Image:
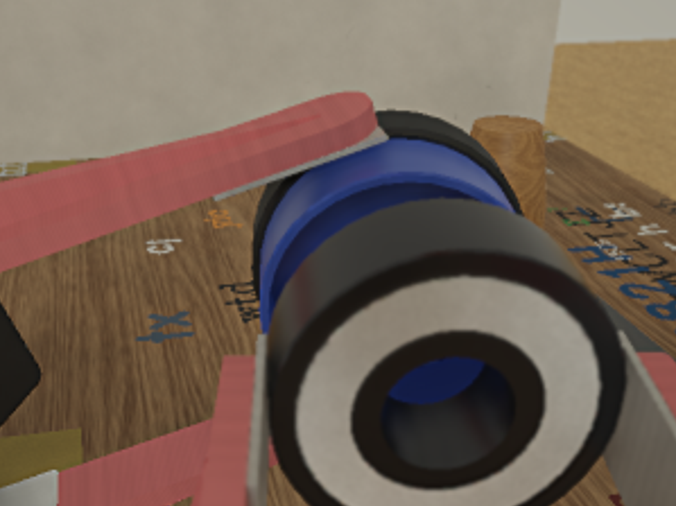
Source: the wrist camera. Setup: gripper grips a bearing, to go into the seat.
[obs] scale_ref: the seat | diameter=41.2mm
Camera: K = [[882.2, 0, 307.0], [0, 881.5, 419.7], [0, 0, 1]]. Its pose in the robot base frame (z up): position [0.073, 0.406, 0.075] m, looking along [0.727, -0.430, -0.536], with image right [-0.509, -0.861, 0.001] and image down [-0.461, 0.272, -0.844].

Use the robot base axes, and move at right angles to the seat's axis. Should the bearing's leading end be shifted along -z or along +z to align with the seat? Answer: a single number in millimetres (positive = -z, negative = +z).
+8.2

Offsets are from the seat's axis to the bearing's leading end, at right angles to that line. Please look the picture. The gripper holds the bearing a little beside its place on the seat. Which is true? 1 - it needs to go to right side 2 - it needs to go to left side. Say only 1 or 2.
2

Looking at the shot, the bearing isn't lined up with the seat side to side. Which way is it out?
Right

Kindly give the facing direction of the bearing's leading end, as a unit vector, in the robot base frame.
[0.89, -0.45, 0.05]

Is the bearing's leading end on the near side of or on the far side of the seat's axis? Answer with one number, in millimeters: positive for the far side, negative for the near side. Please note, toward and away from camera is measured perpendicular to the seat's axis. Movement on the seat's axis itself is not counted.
-7.9

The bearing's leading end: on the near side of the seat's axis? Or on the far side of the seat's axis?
near side

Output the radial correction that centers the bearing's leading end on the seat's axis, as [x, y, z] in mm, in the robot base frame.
[0.3, -0.4, -8.2]
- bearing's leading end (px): [427, 353]
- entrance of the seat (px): [400, 310]
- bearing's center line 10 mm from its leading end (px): [442, 397]
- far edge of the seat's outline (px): [427, 412]
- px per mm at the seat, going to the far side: 5.6
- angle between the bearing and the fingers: 3°
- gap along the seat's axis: 26.6 mm
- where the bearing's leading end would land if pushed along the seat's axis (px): [402, 261]
